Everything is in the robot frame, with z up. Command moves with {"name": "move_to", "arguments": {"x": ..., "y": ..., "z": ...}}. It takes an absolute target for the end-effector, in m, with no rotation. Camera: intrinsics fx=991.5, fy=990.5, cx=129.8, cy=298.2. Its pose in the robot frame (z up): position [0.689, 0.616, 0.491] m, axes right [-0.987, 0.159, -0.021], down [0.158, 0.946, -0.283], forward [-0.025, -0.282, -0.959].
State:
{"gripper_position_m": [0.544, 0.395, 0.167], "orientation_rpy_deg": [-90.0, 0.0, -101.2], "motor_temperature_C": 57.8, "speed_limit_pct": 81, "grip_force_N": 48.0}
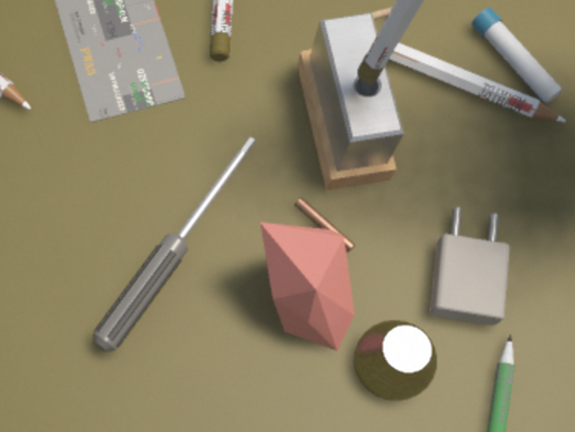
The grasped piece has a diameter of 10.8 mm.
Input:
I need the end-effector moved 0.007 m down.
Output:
{"name": "move_to", "arguments": {"x": 0.544, "y": 0.395, "z": 0.160}}
